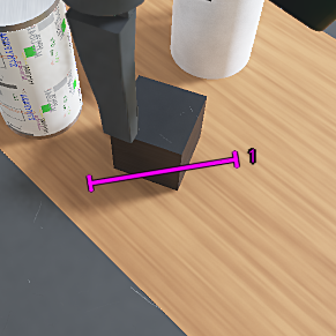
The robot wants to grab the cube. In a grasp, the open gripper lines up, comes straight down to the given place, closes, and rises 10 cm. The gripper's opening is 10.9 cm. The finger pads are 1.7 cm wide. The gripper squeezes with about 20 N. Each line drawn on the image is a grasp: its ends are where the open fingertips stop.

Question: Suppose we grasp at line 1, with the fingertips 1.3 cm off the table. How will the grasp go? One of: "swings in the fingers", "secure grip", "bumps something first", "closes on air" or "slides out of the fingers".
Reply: slides out of the fingers
